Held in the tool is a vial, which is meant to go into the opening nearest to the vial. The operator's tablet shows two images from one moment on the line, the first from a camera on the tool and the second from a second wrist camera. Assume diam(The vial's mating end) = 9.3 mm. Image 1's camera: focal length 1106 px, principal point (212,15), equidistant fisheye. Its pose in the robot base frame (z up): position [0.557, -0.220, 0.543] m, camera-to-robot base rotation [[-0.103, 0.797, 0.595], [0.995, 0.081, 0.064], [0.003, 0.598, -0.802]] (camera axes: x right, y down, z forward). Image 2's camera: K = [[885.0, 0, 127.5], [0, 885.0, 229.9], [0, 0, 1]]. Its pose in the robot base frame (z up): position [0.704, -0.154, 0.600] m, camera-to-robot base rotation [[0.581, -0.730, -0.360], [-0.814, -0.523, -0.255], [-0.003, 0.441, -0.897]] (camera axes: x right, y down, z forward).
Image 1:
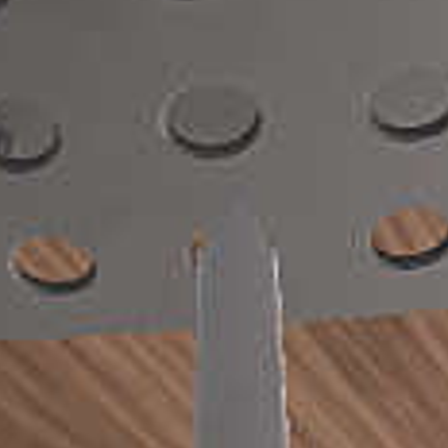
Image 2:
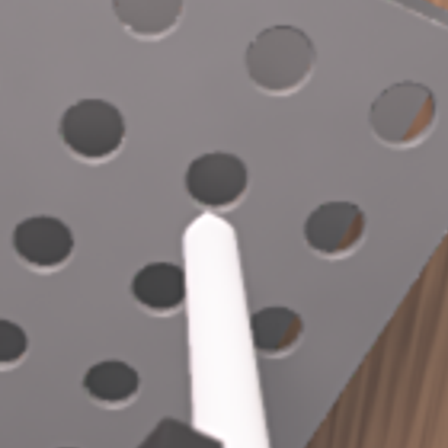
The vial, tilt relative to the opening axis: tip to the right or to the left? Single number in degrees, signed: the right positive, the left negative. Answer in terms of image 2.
2
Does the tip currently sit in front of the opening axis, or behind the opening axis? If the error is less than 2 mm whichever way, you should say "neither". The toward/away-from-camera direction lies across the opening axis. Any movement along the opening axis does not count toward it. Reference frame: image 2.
neither
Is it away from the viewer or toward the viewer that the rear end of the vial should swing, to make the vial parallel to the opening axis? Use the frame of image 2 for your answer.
Toward
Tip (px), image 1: (235,210)
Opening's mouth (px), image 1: (210,122)
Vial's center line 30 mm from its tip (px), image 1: (240,409)
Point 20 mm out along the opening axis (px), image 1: (210,233)
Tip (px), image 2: (207,218)
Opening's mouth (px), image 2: (217,182)
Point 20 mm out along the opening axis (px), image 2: (226,225)
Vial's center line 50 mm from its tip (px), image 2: (225,389)
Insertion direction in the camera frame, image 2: [0.00, -0.44, 0.90]
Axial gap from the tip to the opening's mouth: 17.6 mm
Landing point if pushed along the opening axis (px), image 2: (200,181)
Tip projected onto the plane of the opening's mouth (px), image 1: (233,114)
